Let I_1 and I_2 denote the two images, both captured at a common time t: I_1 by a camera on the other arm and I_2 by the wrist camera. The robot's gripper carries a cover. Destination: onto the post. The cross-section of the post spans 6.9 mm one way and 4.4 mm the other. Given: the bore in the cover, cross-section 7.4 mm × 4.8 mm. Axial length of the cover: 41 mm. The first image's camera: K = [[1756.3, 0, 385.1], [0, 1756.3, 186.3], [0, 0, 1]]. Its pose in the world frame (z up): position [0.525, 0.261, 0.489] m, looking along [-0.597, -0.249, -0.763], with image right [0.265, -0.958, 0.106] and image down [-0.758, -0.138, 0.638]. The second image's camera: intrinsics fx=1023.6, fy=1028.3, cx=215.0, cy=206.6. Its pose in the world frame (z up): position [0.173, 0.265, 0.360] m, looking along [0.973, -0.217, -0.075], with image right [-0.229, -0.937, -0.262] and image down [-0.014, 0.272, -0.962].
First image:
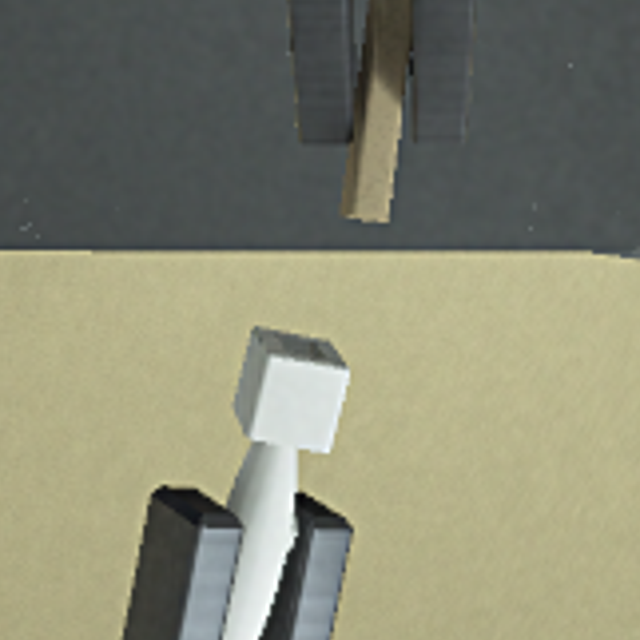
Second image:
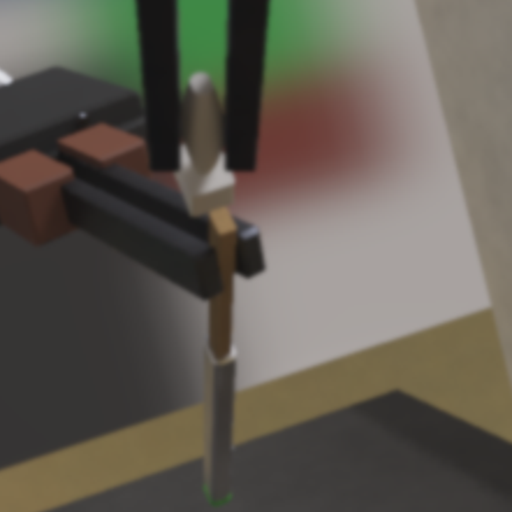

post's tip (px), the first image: (362, 219)
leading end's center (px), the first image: (300, 346)
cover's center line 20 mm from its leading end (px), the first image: (258, 512)
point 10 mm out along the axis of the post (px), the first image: (350, 306)
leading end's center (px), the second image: (203, 187)
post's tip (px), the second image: (222, 220)
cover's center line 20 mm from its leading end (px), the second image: (202, 141)
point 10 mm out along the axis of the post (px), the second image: (223, 193)
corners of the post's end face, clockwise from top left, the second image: (208, 211), (226, 206), (237, 228), (219, 234)
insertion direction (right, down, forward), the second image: [-0.01, 0.61, 0.79]
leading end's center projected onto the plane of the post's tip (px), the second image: (203, 229)
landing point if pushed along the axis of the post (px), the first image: (319, 213)

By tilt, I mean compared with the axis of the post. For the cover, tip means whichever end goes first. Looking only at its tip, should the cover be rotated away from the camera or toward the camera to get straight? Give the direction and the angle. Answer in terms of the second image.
Toward the camera, 11°

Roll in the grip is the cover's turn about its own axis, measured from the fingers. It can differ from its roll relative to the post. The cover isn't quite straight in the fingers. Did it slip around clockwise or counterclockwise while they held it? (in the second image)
It slipped around counterclockwise, 20 degrees.

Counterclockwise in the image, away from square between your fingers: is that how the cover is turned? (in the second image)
Yes

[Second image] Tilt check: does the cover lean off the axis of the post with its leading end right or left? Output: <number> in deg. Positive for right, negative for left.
0

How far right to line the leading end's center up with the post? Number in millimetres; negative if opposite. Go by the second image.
+4.4

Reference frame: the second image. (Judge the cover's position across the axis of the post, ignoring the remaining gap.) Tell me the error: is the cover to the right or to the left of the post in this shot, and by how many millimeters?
To the left, 4.4 millimeters

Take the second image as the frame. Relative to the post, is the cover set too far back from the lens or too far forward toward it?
Too far forward toward the lens, 2.5 mm.

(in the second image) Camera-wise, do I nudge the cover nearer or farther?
farther

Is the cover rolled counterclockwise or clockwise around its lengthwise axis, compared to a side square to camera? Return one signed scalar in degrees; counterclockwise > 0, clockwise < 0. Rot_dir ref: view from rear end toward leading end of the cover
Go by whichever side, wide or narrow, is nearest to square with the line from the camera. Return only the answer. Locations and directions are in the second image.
+19

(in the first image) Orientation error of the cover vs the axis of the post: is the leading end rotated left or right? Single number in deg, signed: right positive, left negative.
+6

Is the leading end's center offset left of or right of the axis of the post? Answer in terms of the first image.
left

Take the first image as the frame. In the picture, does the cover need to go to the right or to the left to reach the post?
It needs to go to the right.
